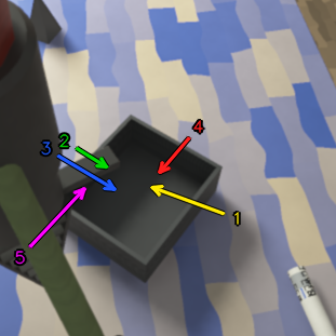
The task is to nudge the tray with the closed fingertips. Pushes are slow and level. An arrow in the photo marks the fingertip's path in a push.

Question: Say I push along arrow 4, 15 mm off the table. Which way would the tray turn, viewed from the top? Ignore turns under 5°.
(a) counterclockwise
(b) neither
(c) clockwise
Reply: b
